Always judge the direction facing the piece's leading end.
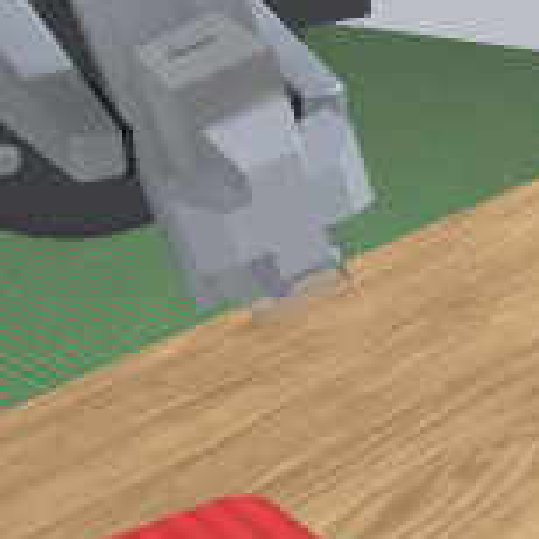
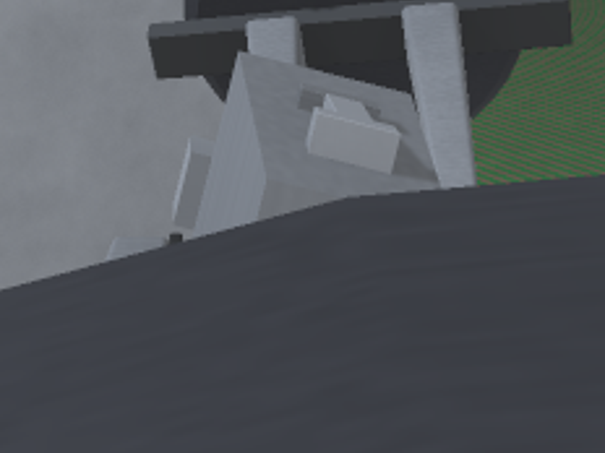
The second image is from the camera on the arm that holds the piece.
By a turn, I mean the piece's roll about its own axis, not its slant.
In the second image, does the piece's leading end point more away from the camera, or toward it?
away

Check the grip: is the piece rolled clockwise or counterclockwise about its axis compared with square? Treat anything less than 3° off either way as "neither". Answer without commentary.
counterclockwise
